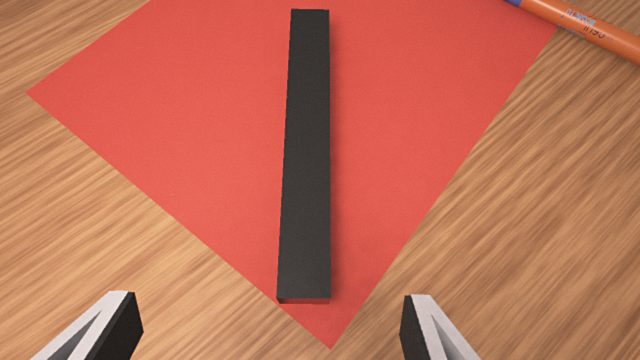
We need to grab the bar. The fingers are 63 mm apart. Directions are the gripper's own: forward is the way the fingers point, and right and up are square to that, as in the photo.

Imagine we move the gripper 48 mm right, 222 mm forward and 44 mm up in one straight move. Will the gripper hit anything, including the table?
Yes

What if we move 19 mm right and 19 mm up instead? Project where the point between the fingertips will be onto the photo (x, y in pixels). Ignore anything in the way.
[356, 250]

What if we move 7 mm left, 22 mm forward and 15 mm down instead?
[257, 298]
